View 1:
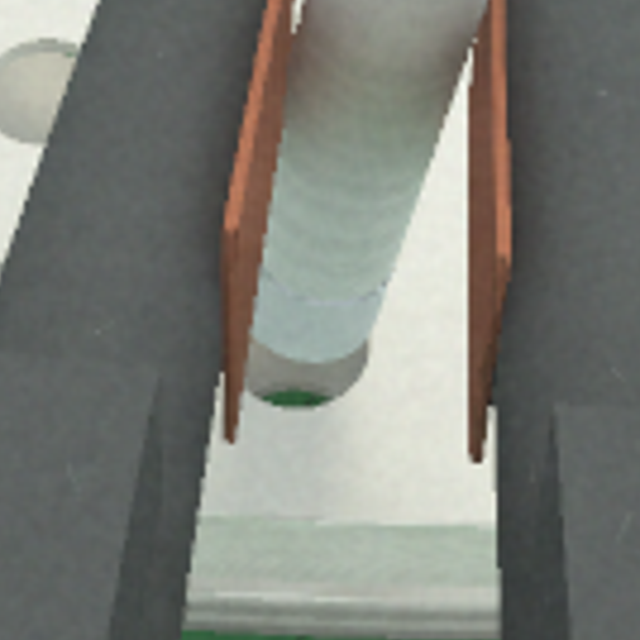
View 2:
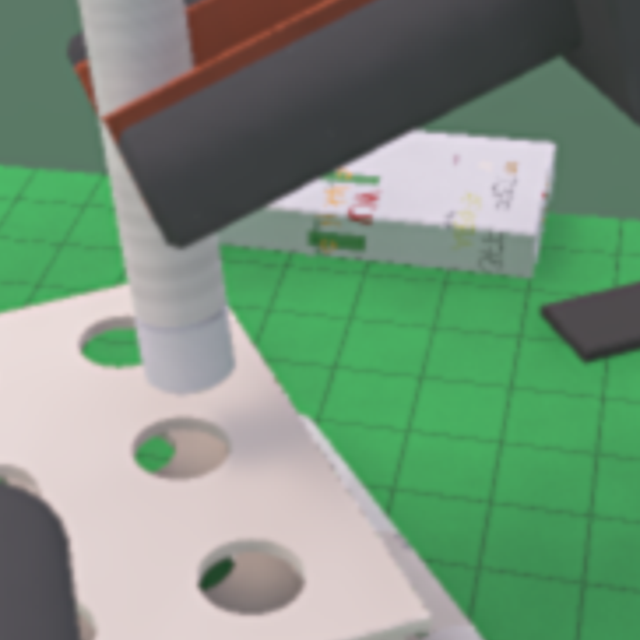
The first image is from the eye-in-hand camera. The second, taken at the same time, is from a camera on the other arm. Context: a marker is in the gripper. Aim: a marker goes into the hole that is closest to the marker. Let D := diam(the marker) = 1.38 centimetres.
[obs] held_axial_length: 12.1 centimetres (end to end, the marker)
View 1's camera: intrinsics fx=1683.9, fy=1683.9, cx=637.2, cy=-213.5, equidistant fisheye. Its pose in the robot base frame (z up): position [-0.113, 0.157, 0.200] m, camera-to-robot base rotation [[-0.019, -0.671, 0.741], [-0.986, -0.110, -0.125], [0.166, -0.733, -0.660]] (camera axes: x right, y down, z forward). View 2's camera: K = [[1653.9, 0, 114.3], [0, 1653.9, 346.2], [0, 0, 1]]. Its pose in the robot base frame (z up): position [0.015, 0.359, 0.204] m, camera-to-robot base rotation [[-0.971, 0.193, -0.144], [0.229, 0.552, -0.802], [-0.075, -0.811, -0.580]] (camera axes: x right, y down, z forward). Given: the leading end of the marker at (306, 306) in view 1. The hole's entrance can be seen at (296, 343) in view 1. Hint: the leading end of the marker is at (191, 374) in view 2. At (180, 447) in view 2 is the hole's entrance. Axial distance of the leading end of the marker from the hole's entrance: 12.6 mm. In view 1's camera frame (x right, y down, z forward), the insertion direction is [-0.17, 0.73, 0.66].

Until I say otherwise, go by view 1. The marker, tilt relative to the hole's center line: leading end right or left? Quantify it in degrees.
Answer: Left, 8°
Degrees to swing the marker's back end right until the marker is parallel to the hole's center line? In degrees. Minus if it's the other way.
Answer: -8
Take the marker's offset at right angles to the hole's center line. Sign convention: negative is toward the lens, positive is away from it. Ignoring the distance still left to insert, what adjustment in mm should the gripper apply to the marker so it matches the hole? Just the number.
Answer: 3
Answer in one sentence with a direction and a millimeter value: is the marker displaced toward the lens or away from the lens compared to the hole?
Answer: It is displaced 3 mm toward the lens.
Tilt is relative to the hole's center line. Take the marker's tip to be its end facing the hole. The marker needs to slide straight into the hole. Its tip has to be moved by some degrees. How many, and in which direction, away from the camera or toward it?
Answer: 3 degrees, away from the camera.
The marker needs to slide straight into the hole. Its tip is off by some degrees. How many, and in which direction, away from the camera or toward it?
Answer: 3 degrees, toward the camera.
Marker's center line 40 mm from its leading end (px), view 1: (381, 41)
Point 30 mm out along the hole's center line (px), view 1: (297, 184)
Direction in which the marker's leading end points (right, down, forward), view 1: [-0.29, 0.75, 0.60]
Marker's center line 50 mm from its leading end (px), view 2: (140, 60)
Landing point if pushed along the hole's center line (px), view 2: (194, 439)
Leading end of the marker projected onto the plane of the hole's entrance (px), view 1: (305, 366)
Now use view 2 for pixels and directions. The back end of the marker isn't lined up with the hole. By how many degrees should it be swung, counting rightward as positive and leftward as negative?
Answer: +5°
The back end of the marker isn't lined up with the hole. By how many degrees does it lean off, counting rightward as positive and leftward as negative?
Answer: -5°
